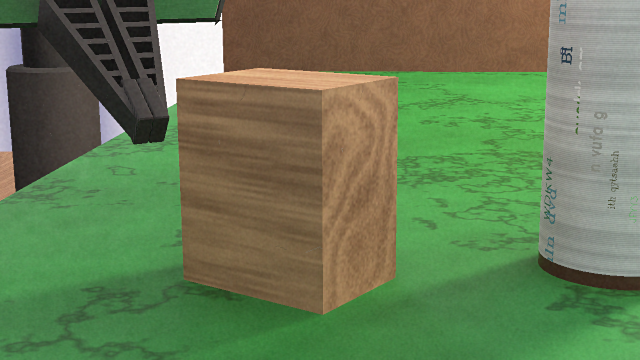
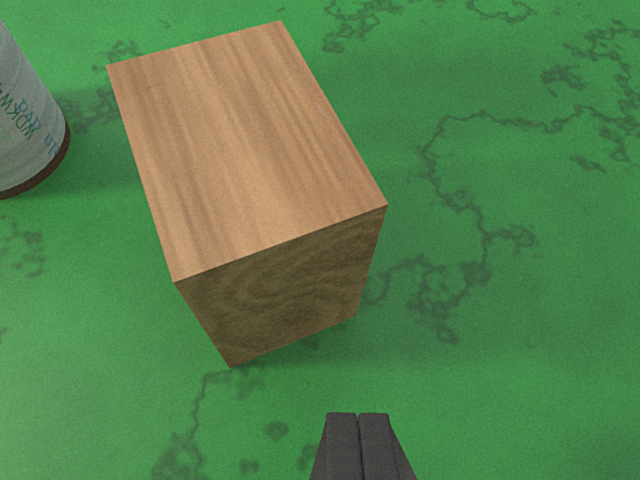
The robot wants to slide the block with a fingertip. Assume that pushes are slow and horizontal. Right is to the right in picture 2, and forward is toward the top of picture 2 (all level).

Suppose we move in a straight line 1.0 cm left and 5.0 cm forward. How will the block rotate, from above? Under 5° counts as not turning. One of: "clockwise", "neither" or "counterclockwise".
counterclockwise
